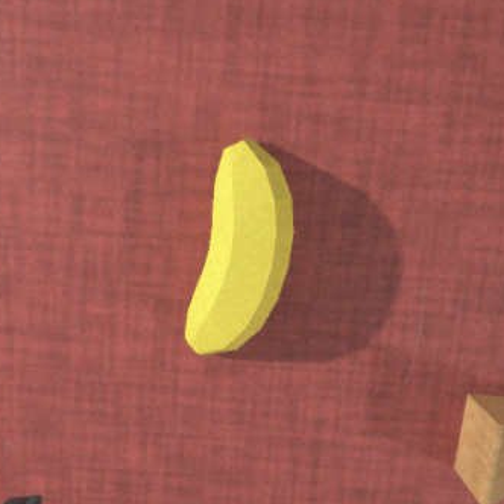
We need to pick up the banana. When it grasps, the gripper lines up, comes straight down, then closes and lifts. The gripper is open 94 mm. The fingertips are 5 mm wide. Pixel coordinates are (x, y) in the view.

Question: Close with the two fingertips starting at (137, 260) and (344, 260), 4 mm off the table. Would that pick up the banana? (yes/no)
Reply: yes
